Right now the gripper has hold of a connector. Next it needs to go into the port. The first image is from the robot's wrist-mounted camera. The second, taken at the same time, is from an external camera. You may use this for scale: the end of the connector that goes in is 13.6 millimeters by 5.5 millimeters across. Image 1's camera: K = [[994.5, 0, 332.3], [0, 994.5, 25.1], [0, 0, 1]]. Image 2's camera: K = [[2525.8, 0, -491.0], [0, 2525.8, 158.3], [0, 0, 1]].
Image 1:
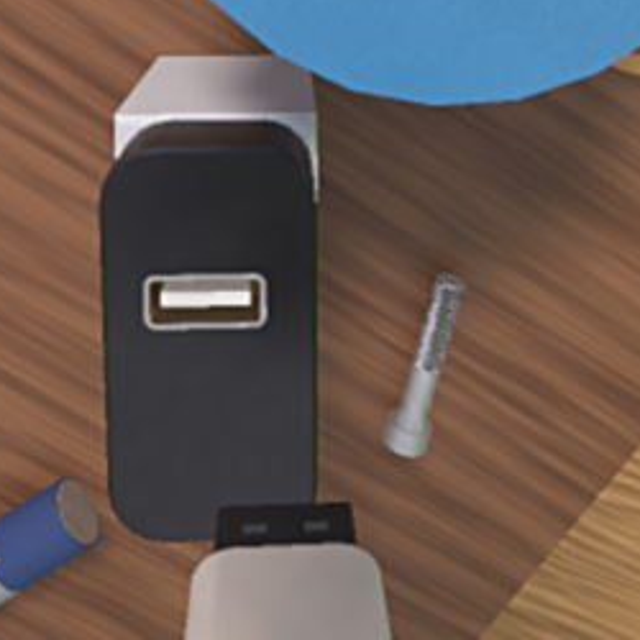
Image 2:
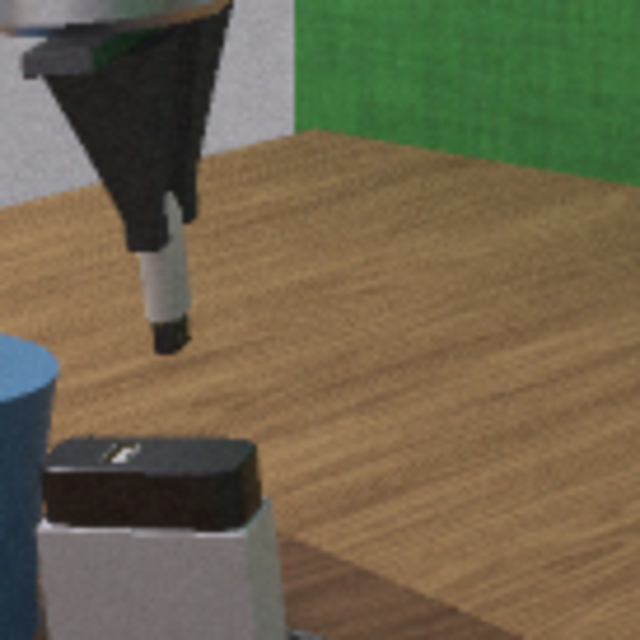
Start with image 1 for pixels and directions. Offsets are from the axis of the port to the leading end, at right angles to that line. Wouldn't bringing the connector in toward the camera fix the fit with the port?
Yes
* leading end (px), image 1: (285, 527)
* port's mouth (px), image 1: (205, 301)
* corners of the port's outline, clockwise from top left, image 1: (148, 280), (261, 278), (261, 322), (149, 324)
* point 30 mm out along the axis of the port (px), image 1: (179, 432)
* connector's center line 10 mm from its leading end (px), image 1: (286, 596)
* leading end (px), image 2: (173, 347)
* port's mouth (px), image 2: (120, 453)
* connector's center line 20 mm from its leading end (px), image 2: (164, 270)
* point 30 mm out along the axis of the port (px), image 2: (107, 339)
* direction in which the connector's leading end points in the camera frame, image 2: [0.15, 0.98, 0.16]
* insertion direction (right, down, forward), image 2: [0.15, 0.97, 0.17]
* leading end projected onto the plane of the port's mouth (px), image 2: (183, 441)
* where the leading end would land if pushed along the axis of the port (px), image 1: (285, 402)
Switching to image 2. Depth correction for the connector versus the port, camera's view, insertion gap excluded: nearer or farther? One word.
nearer
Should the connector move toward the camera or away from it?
toward
